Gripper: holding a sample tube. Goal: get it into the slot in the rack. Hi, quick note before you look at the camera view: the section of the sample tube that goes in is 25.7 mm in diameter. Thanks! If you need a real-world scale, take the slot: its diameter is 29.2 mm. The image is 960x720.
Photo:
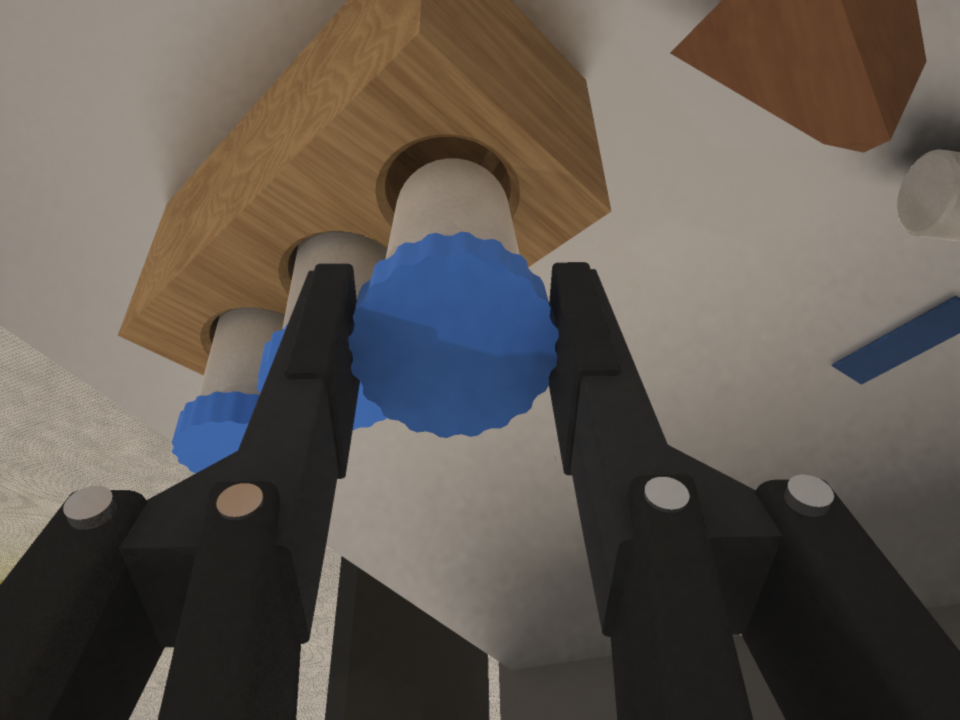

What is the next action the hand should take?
Swing the sample tube's rear end 22 degrees away from the camera, pivoting on its tip. Shift the sample tube 1.4 mm towards the camera. Then push it straight in.
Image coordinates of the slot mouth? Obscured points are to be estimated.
(448, 196)
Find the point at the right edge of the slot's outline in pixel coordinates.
(511, 197)
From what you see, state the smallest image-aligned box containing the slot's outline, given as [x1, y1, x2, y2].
[384, 142, 511, 242]
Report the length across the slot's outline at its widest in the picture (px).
127 px
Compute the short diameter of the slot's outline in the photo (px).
100 px
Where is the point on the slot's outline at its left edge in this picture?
(384, 194)
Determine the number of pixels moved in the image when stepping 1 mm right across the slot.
4.3
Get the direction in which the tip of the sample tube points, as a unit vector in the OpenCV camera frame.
[-0.04, -0.50, 0.87]
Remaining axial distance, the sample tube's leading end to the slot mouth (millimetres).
4.5 mm
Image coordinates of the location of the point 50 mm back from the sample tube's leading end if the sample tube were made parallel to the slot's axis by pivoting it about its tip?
(451, 391)
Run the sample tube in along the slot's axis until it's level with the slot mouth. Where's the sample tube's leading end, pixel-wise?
(452, 200)
